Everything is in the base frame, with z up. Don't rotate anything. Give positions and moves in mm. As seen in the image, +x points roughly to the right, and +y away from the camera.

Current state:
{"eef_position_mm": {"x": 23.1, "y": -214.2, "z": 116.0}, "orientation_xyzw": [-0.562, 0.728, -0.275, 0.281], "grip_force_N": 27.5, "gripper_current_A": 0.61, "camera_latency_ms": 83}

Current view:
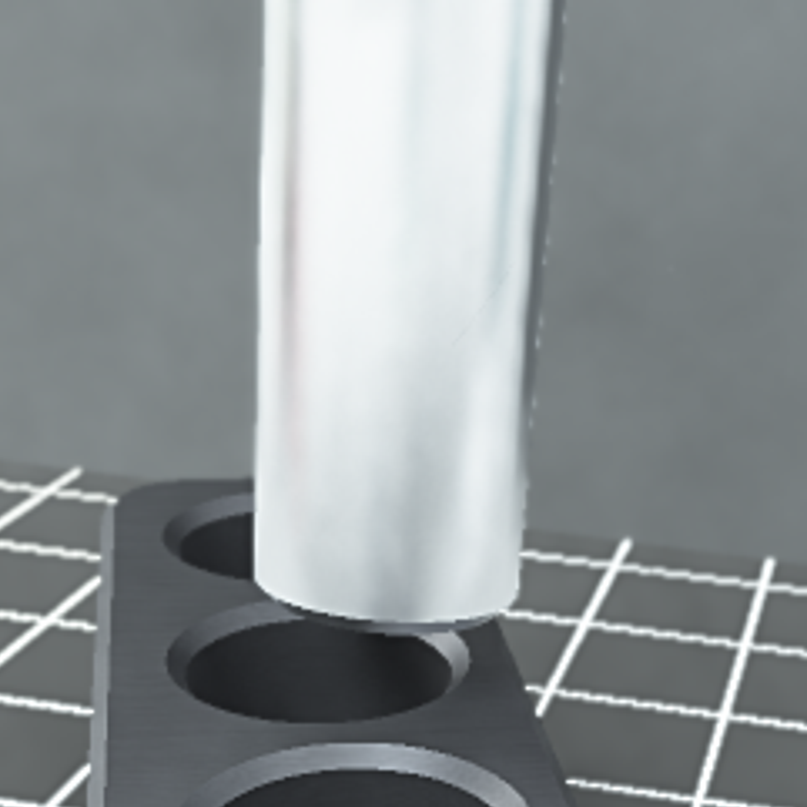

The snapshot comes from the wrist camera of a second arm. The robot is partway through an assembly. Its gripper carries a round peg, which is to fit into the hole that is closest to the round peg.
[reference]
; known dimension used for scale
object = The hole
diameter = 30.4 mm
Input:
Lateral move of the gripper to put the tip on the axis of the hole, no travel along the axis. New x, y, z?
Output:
{"x": 15.0, "y": -210.8, "z": 116.0}
